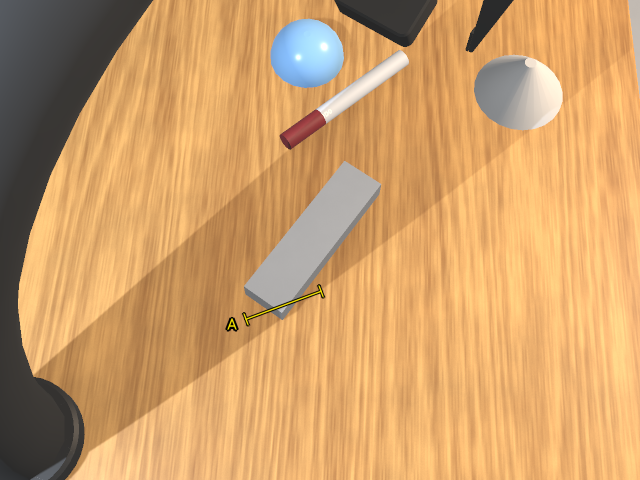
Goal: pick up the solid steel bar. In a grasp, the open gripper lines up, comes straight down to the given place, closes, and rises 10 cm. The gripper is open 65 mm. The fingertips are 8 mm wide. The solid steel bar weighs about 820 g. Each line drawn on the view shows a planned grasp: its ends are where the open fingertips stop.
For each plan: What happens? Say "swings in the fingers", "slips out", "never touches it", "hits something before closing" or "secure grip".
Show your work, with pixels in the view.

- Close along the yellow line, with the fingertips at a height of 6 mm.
Open fingertips: (246, 319) and (321, 291)
Way in: clear.
The fingers overlap it by 13 mm from their tips.
They meet a corner or a slope.
That's too steep for friction to hold.
Answer: slips out
